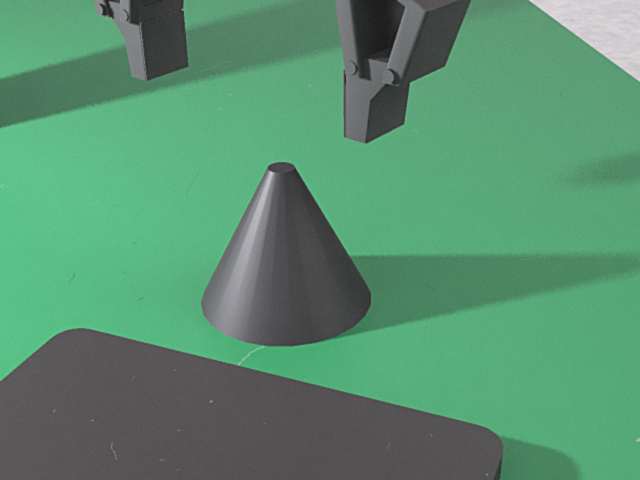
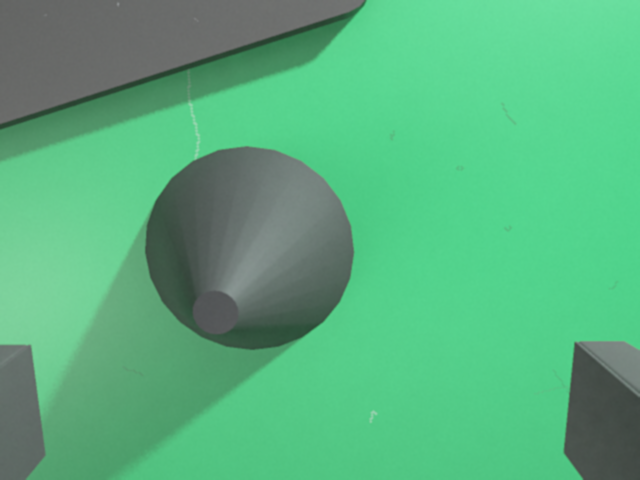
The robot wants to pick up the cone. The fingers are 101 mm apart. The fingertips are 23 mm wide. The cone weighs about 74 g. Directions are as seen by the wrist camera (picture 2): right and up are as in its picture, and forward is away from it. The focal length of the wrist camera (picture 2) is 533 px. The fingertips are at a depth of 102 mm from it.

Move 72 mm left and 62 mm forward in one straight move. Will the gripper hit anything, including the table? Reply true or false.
true
